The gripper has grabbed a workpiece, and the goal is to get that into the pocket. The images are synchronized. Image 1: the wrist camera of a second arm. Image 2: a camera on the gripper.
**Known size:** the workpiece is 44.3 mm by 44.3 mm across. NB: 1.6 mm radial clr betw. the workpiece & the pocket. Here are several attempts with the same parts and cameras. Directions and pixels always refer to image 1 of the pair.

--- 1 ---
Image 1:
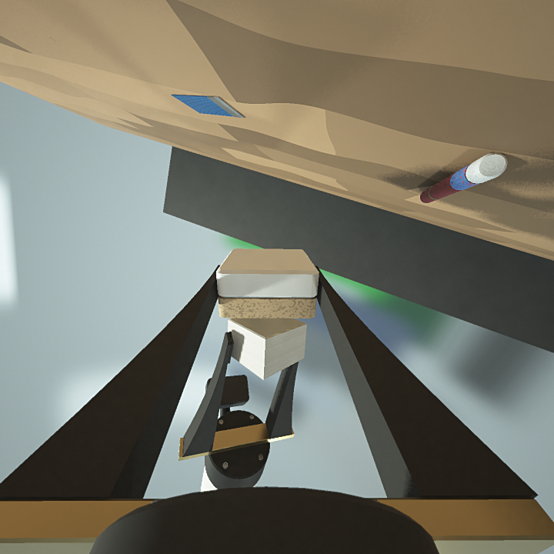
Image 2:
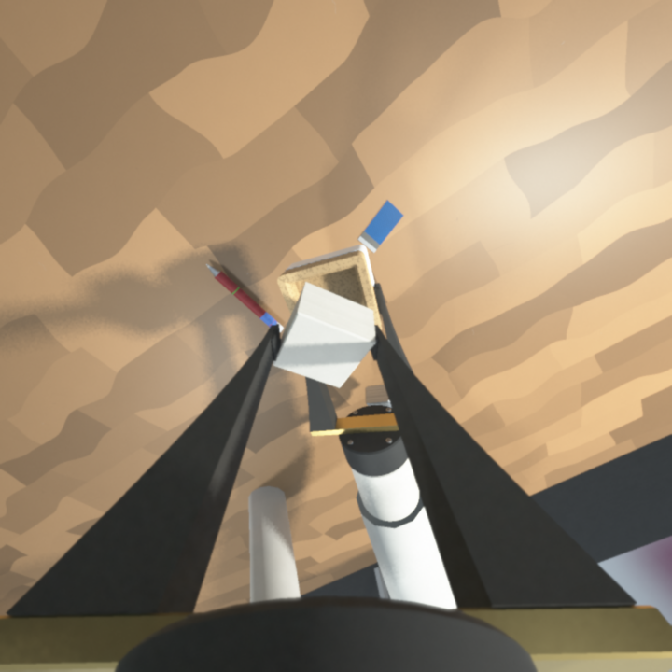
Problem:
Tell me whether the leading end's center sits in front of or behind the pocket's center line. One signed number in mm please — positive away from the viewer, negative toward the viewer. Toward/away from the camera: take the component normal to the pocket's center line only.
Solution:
-0.1
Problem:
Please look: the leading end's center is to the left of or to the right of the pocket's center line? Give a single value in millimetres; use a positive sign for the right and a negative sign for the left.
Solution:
-0.1
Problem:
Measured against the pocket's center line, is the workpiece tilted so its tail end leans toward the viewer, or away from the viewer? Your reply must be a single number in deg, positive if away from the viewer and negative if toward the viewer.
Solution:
-10.3
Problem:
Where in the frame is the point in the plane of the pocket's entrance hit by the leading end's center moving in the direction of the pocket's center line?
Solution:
[267, 297]
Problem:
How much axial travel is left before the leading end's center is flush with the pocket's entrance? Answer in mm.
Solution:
20.6 mm

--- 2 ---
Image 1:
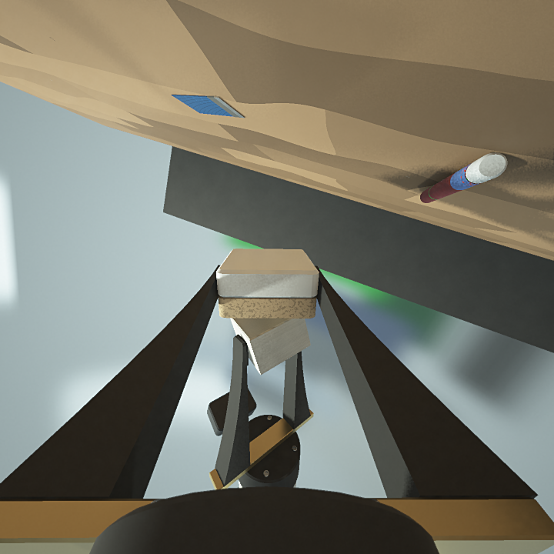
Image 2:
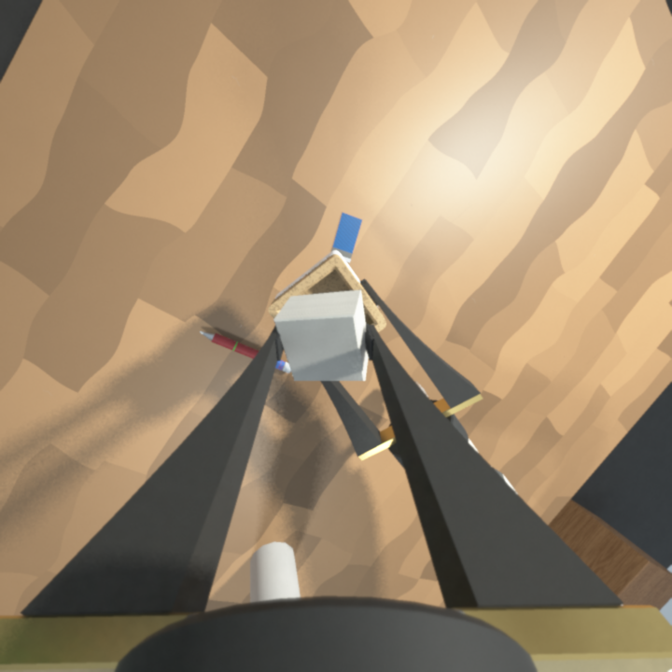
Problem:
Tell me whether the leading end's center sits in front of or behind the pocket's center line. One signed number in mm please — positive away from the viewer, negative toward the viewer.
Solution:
-0.3
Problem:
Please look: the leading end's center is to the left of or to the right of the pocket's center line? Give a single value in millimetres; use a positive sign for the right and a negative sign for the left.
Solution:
-2.6
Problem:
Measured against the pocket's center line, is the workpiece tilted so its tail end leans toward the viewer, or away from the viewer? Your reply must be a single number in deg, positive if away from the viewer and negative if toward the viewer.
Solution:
-0.4
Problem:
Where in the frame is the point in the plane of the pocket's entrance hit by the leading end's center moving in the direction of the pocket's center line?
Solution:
[264, 297]
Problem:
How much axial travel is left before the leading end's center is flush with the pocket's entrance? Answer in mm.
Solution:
14.7 mm

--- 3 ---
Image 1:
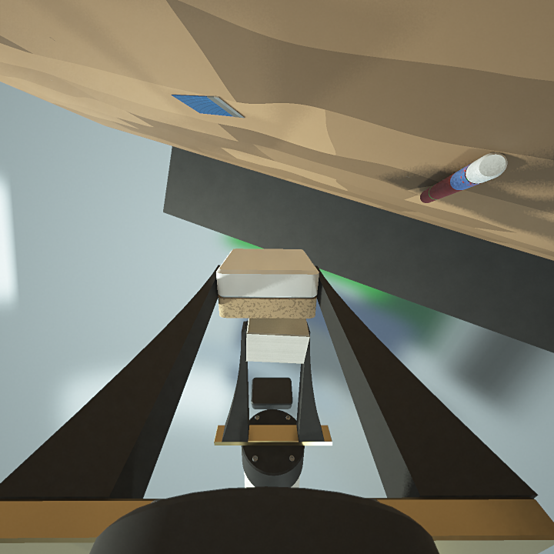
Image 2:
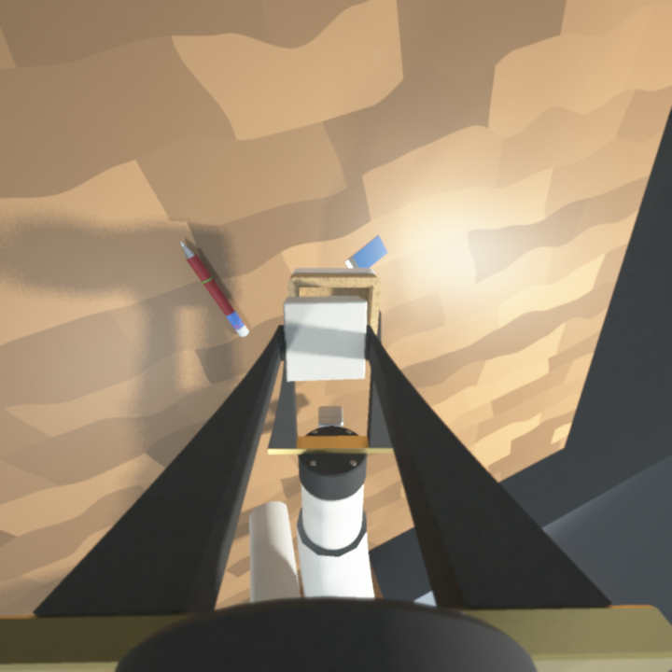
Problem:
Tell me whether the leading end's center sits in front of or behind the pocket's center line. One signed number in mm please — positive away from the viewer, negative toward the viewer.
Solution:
0.0
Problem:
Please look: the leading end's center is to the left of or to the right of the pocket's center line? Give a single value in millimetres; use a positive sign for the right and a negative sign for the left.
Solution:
7.8
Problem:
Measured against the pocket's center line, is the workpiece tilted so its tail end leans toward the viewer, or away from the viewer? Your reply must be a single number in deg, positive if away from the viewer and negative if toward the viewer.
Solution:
11.7
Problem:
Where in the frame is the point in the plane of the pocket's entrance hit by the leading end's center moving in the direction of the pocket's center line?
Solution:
[277, 297]
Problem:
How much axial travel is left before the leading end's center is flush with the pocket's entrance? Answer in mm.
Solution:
13.7 mm

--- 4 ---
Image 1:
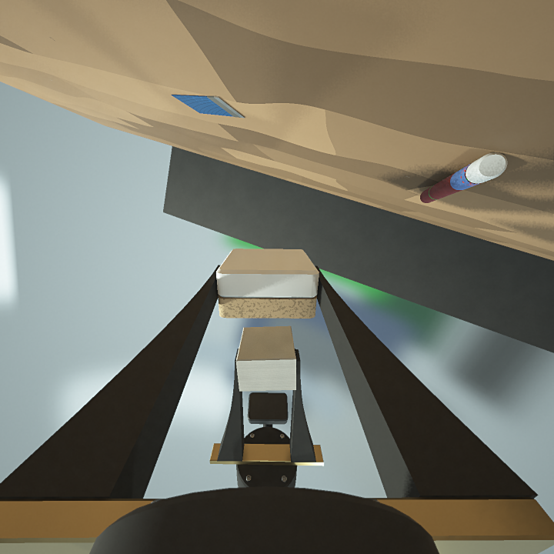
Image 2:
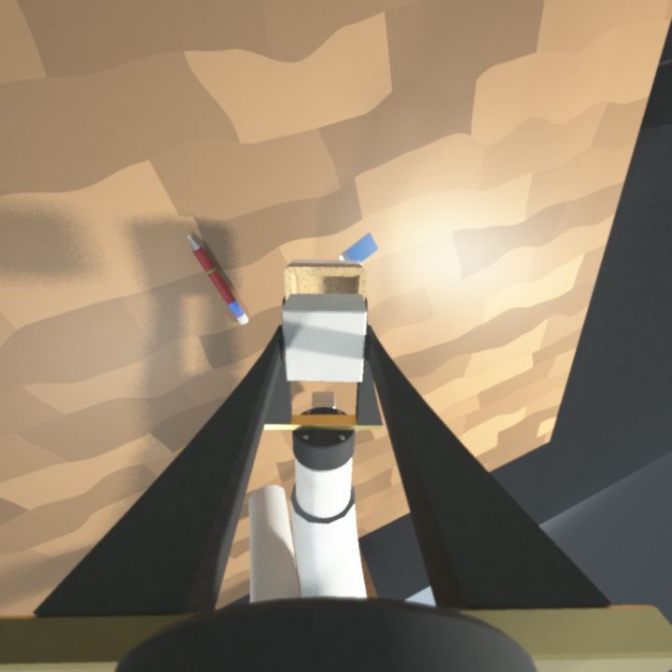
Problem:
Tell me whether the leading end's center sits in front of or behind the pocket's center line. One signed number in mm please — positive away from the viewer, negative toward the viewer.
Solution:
1.3
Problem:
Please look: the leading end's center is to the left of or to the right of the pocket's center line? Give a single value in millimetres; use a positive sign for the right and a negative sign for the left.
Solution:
-0.5
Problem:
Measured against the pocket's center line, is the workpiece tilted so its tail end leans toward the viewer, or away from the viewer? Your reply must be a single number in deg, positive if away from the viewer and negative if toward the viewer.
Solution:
-0.1
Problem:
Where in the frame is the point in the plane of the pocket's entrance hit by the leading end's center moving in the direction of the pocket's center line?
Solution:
[266, 296]
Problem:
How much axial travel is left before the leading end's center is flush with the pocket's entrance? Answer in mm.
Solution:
40.3 mm
